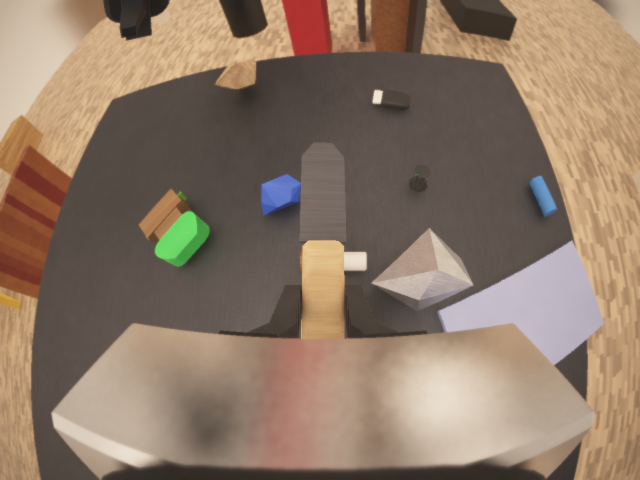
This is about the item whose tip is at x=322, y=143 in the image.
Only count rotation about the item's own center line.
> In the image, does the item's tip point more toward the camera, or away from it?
Away

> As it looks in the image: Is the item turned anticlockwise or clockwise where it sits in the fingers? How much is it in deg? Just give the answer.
Clockwise, 5 degrees

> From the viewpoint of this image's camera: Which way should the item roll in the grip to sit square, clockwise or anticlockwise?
Anticlockwise
